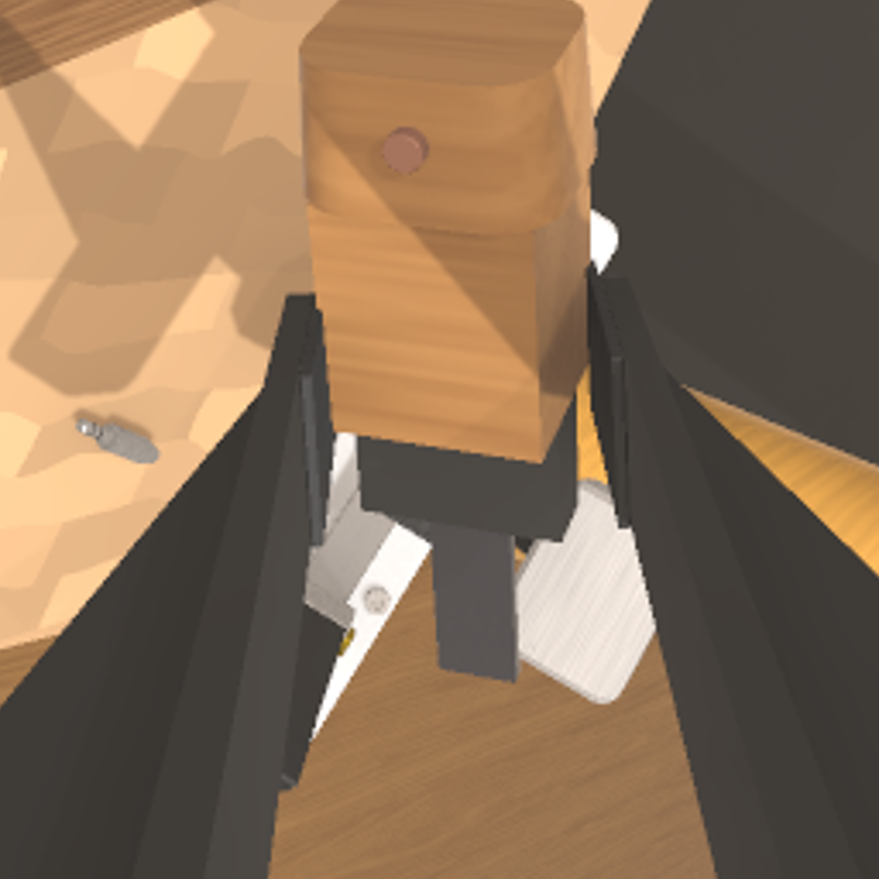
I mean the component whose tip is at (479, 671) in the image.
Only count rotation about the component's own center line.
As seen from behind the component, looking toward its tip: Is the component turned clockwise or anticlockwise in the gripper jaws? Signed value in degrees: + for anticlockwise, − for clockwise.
-20
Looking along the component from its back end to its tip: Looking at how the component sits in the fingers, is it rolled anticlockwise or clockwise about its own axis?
clockwise
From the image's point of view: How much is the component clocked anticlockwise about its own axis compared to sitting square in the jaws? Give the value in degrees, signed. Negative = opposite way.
-20
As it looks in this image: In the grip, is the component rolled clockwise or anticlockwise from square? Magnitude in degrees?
20 degrees clockwise
